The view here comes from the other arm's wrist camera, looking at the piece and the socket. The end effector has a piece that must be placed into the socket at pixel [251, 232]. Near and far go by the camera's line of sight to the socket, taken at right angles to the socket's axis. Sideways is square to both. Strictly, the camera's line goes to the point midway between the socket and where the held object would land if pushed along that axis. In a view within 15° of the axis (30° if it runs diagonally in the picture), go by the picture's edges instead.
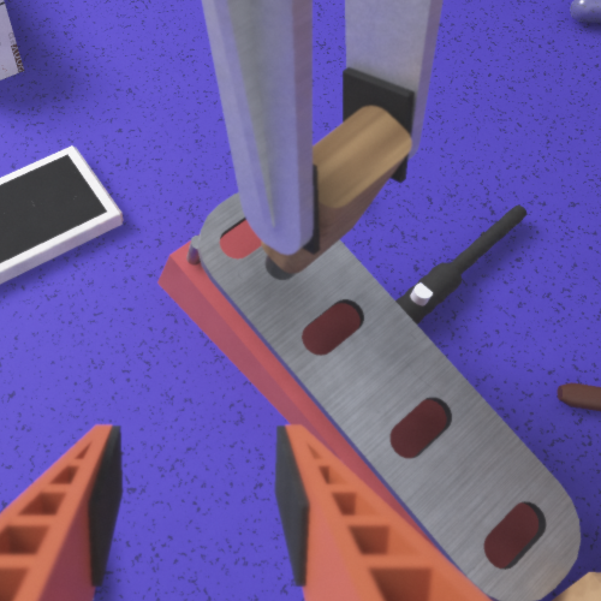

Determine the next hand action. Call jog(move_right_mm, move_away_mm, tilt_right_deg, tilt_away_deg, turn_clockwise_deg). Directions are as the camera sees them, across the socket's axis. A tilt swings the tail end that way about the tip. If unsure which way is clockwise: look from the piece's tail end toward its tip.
jog(-15.5, 5.4, 1, 2, 3)

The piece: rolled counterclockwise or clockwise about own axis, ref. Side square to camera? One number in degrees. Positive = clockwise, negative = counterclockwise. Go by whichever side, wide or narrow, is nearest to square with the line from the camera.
18

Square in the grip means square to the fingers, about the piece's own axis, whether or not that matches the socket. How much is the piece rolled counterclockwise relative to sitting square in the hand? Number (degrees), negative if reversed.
0

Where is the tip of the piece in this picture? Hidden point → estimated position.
(295, 253)

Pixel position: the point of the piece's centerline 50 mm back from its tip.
(345, 169)

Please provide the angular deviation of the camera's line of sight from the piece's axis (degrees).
27 degrees

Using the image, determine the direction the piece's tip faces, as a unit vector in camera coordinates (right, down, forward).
[-0.09, 0.29, 0.95]

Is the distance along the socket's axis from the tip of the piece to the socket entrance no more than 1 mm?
No

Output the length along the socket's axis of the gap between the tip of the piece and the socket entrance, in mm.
11 mm

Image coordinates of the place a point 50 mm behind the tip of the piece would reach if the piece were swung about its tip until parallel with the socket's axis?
(352, 164)

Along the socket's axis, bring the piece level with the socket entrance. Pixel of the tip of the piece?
(286, 268)
